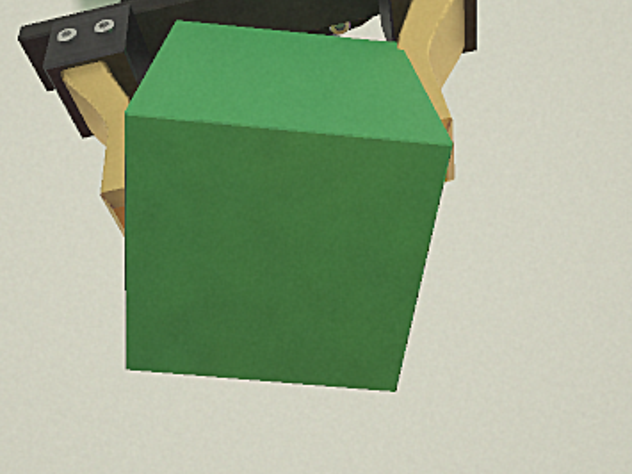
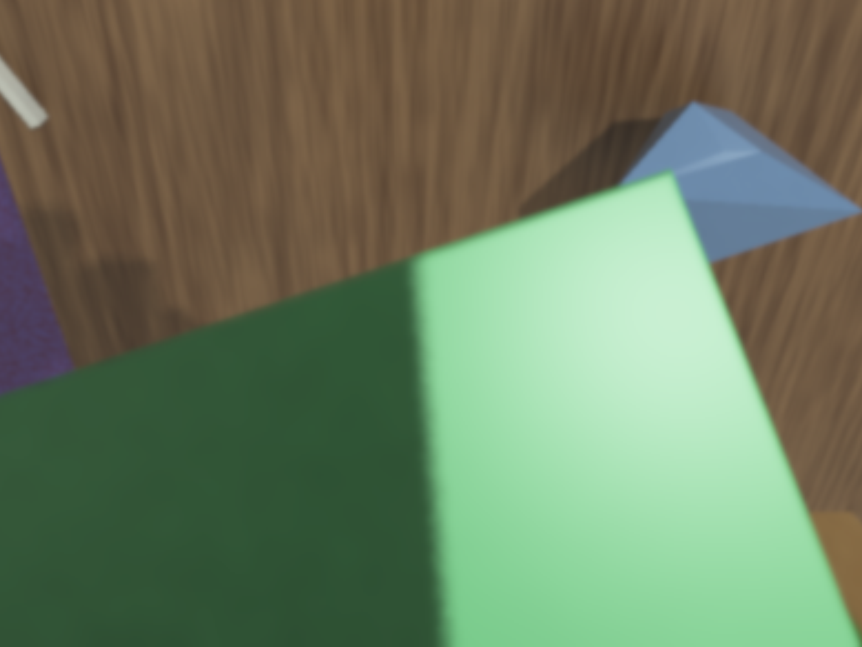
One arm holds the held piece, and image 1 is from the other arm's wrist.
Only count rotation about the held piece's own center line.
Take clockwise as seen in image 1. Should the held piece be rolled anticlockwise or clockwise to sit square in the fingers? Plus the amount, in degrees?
anticlockwise, 18°
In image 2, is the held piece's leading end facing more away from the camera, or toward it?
away
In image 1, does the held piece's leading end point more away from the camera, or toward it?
toward
